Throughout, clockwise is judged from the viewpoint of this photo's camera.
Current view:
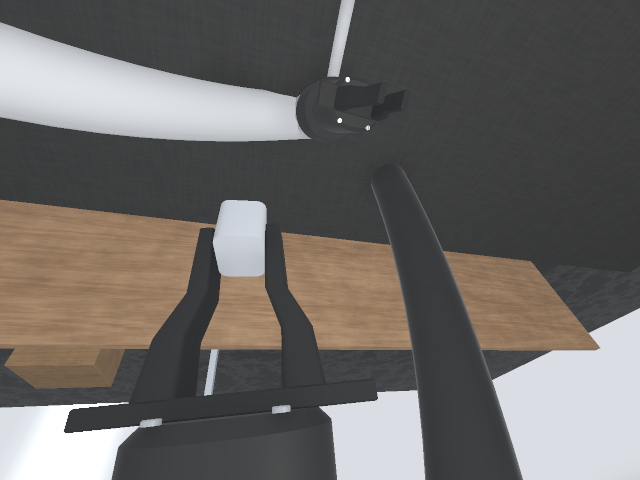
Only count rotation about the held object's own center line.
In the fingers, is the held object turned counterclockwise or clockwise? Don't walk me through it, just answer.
clockwise
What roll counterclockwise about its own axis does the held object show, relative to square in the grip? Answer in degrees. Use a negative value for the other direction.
-8
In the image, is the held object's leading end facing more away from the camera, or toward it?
away
